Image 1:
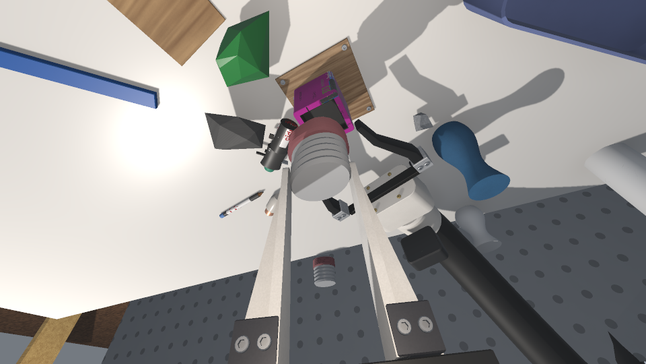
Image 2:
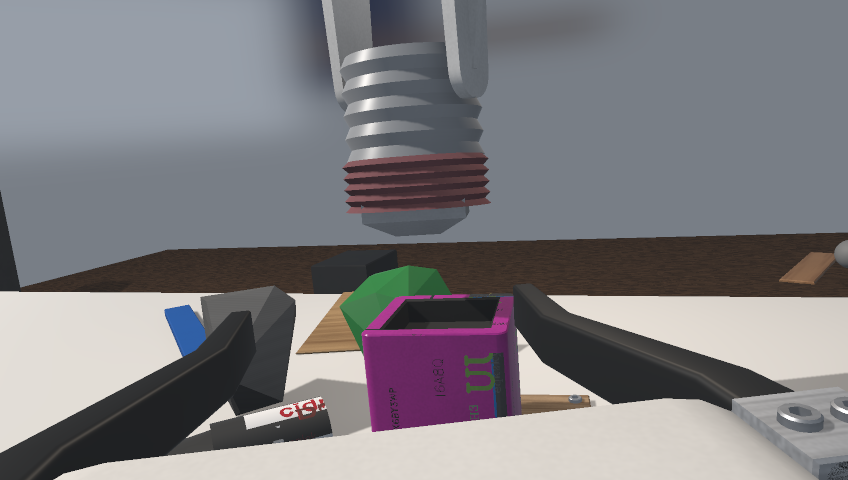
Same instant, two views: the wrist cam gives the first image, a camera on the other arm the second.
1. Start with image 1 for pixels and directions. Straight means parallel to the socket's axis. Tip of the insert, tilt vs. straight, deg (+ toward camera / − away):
-3°
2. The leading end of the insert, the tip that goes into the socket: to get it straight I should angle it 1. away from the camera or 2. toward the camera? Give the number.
2
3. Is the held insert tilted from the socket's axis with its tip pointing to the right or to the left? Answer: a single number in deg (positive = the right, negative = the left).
1
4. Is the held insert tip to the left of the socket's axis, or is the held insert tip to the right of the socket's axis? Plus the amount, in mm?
8.0 mm left
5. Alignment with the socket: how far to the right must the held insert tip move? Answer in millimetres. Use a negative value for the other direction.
8.0
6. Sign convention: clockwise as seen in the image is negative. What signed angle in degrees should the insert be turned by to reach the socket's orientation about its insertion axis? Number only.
-6
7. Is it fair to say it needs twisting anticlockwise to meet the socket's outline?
No
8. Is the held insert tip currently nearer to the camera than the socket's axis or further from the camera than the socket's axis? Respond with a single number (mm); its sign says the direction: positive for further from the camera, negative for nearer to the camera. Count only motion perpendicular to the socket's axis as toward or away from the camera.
-2.5
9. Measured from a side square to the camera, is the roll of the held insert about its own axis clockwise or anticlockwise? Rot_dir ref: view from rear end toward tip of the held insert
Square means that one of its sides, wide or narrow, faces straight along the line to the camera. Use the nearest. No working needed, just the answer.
Anticlockwise
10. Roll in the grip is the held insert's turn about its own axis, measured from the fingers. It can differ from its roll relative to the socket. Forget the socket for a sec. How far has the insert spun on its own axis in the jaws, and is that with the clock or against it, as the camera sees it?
30 degrees against the clock
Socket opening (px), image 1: (324, 122)
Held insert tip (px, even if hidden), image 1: (317, 137)
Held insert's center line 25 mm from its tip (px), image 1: (318, 154)
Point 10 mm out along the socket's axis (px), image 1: (325, 128)
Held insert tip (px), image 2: (420, 233)
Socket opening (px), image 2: (443, 312)
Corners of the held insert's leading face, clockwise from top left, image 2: (395, 236), (402, 232), (444, 229), (440, 233)
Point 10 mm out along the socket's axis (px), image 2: (441, 282)
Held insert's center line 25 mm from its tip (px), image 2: (415, 156)
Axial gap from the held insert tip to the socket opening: 25.6 mm
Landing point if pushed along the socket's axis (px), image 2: (427, 308)
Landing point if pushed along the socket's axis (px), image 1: (316, 120)
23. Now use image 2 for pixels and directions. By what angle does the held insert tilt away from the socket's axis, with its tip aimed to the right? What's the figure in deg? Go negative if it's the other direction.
-1
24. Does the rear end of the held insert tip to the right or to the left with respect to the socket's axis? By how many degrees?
1 degree right
